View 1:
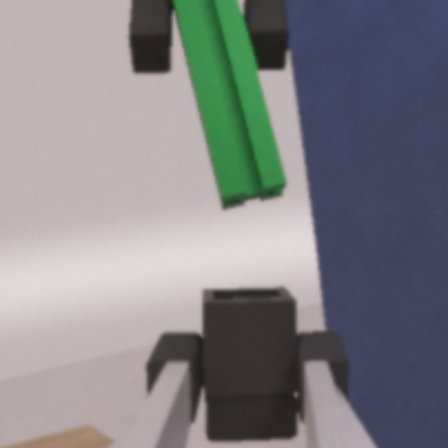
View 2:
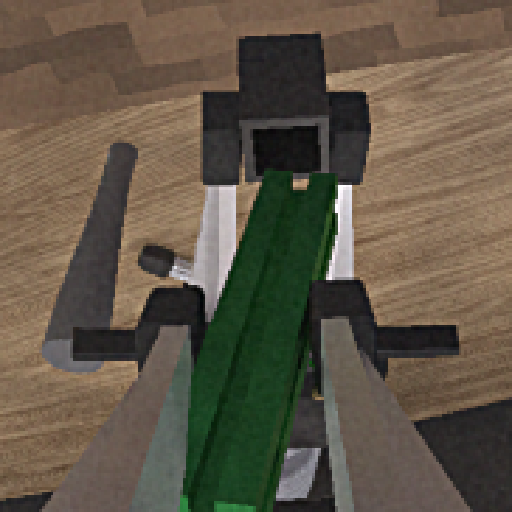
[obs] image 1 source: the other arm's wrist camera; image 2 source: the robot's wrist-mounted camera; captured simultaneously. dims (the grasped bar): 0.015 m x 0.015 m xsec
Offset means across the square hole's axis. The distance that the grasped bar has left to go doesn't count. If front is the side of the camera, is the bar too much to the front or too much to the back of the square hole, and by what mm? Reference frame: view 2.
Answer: Too much to the front, 6 mm.
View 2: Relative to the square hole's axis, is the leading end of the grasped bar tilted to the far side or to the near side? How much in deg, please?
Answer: 14° to the far side
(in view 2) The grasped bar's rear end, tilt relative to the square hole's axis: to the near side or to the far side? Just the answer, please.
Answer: near side
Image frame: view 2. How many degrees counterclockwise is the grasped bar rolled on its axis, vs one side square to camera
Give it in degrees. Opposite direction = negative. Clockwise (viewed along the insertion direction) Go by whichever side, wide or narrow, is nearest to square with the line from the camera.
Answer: 14
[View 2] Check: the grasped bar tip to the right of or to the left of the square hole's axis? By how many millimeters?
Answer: 3 mm right
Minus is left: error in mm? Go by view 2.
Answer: 3 mm
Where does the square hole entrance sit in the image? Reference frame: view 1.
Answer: (246, 293)
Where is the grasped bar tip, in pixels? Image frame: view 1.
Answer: (253, 197)
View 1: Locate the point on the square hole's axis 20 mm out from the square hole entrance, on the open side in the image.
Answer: (244, 205)
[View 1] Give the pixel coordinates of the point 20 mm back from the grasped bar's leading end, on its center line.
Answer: (233, 117)
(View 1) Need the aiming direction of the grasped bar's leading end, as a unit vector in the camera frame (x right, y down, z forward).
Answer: [0.24, 0.97, -0.10]
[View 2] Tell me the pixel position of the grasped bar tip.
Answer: (301, 201)
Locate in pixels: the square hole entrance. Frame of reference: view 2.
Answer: (286, 151)
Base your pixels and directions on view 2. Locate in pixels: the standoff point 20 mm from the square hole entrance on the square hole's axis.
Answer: (291, 215)
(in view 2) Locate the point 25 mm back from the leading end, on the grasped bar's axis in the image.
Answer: (280, 274)
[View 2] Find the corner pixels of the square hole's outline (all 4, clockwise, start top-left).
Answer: (251, 129), (319, 124), (320, 172), (255, 176)
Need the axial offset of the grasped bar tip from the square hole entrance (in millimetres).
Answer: 22
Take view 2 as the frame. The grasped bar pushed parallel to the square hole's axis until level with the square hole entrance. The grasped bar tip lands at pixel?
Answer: (296, 131)
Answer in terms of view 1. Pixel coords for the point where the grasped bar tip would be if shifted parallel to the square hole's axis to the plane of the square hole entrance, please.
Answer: (255, 289)
